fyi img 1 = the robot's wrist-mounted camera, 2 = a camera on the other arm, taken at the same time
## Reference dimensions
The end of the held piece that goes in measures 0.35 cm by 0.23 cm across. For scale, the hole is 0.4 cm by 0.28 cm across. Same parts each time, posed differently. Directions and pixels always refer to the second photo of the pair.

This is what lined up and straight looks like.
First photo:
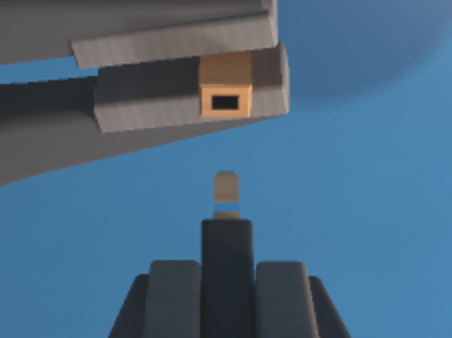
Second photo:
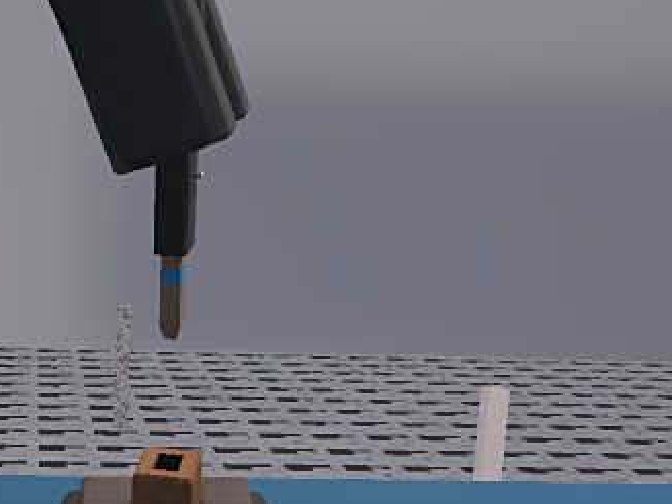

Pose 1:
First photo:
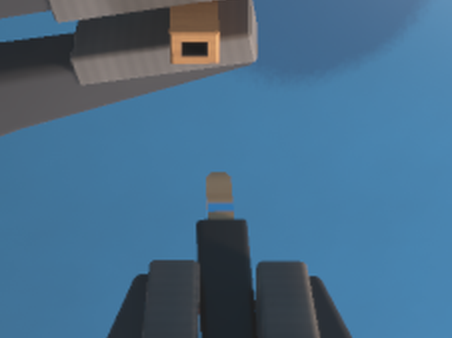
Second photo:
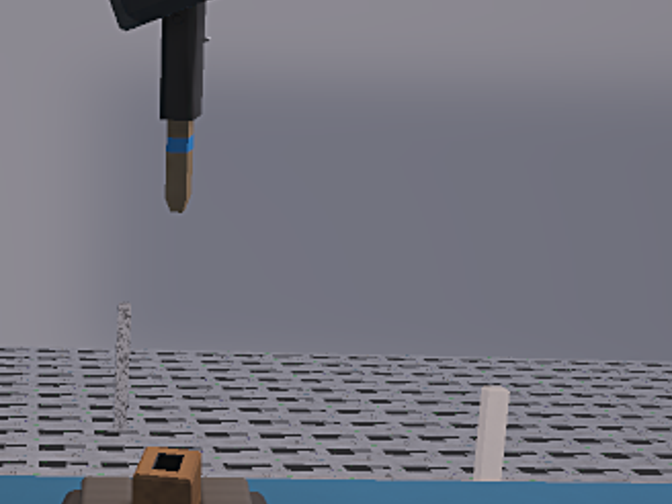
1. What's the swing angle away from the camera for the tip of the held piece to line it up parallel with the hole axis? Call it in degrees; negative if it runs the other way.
2

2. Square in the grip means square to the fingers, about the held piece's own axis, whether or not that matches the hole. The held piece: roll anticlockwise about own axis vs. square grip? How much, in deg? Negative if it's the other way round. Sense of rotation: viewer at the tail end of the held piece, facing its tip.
0

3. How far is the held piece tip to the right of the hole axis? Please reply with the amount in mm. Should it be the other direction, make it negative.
0.3
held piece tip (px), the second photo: (177, 210)
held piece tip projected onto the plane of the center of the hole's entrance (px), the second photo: (170, 449)

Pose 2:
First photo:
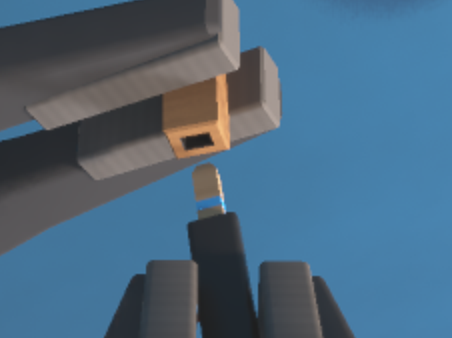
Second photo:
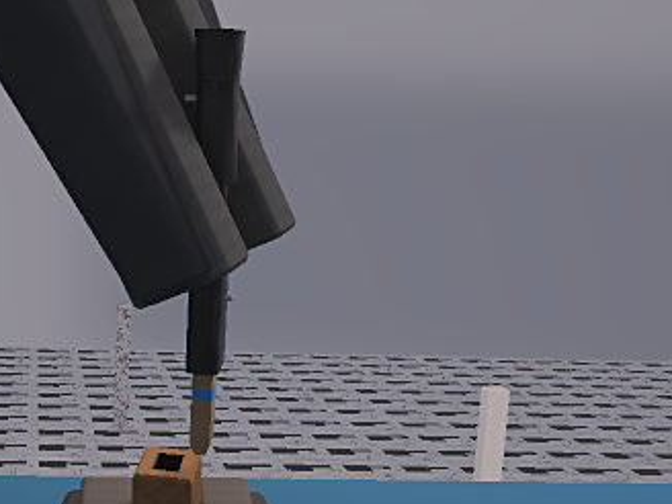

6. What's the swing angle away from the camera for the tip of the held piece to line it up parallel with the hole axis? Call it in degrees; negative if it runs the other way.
6

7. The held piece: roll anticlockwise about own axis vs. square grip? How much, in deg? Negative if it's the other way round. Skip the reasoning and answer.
15

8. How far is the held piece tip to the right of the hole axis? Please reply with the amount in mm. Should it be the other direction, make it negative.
3.7
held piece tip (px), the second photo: (201, 452)
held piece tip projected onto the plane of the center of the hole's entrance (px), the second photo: (200, 465)
